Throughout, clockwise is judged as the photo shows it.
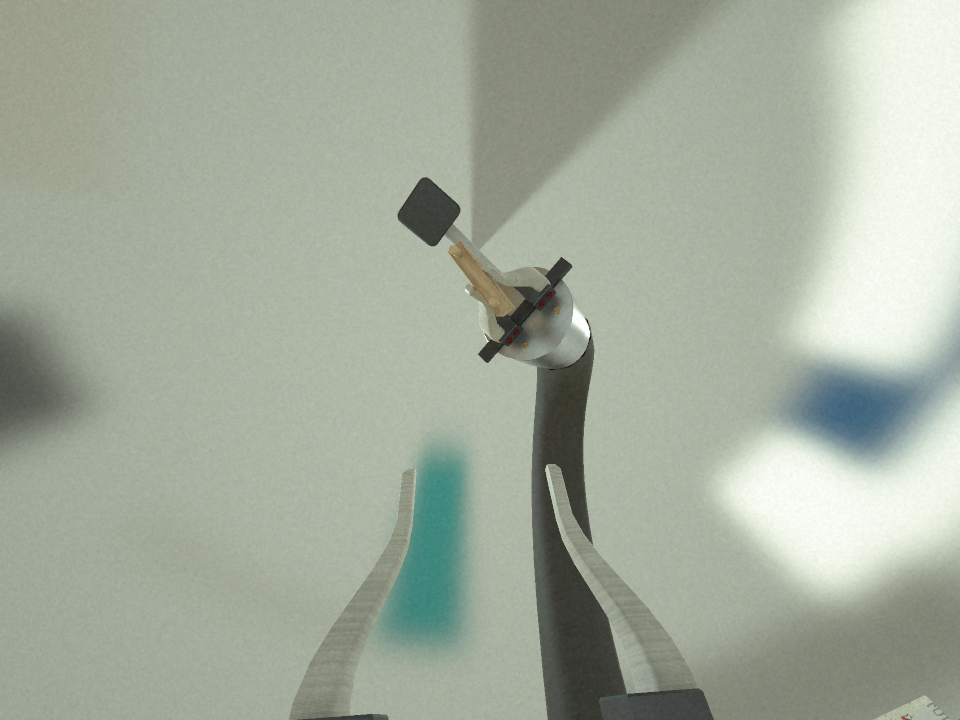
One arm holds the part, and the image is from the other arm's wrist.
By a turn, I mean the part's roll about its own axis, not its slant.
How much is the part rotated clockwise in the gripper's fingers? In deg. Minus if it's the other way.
11
